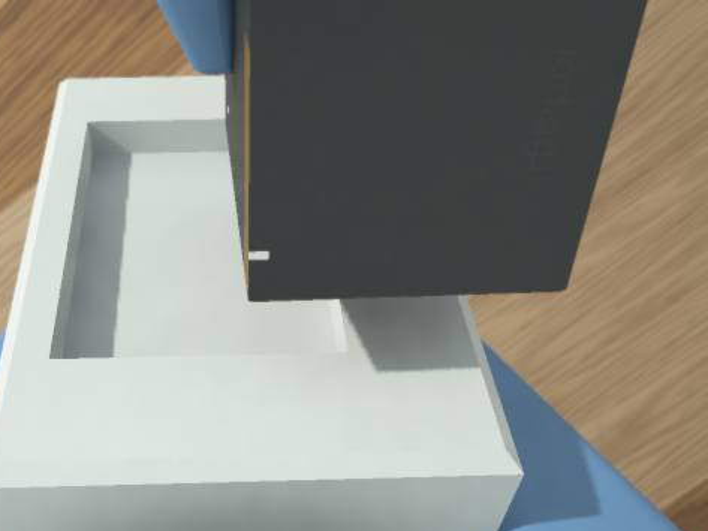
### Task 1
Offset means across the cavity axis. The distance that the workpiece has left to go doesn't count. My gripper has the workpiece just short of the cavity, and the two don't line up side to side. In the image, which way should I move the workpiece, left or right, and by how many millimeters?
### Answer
Left, 23.4 mm
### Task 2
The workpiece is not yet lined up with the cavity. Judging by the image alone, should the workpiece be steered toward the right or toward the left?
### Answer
Toward the left
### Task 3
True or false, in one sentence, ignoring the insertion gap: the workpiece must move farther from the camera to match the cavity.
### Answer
True, it must move farther from the camera.
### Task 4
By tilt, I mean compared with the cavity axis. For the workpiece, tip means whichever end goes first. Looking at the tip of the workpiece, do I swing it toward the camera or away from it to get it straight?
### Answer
Away
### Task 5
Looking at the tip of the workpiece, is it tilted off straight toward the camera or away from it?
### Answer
Toward
